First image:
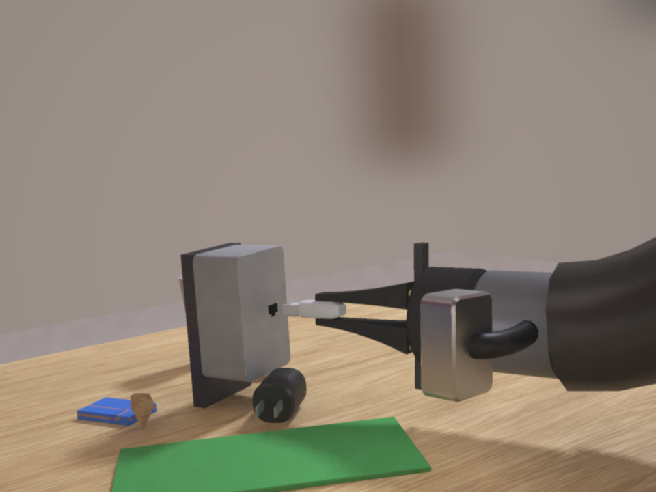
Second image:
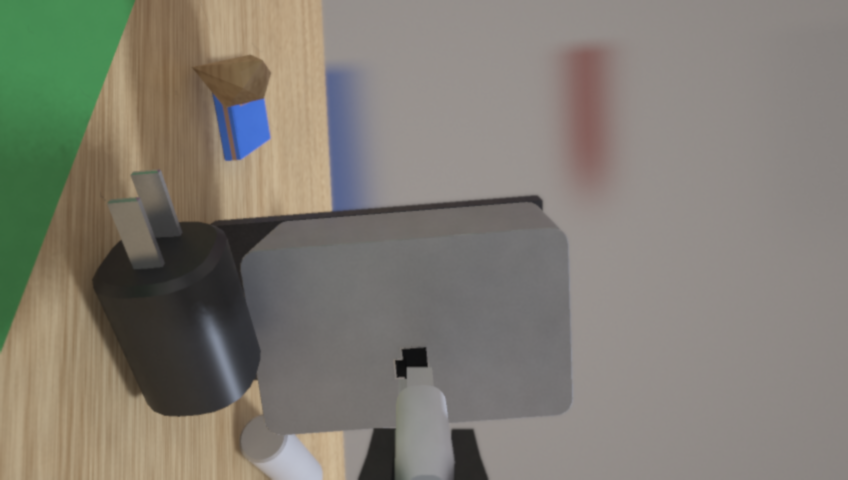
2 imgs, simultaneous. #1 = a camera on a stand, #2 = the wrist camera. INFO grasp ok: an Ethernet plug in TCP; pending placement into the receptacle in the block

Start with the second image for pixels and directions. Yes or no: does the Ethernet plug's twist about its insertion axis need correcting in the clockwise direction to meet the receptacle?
No

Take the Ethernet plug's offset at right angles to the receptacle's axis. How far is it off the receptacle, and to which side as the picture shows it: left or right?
1 mm to the right

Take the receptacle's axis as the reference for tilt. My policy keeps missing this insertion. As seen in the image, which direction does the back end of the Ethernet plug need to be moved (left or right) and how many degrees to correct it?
Left, 2.2 degrees

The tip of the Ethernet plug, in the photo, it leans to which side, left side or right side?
left

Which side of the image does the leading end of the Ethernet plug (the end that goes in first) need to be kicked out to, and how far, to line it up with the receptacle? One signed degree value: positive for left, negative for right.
-2.2°
